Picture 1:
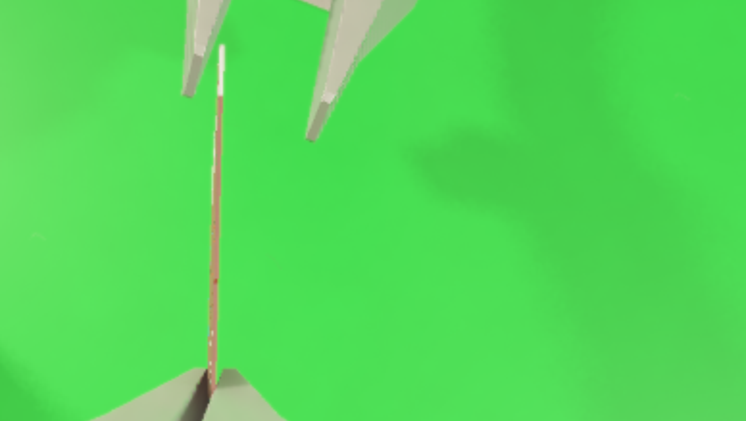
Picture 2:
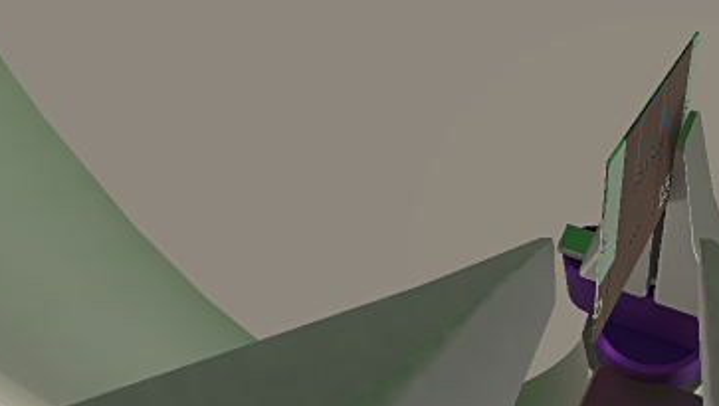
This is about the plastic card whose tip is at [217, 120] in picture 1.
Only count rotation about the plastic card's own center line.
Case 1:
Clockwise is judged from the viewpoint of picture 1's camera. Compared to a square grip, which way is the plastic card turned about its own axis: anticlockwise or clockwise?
Clockwise
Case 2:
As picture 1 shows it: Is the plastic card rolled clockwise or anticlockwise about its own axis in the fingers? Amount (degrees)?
Clockwise, 5 degrees
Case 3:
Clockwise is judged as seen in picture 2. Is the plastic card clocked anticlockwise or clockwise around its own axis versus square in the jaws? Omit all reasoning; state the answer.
Anticlockwise
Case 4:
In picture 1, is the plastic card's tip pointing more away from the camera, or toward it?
Away
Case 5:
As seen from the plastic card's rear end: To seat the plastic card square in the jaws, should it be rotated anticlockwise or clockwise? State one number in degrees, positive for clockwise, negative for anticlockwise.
-5
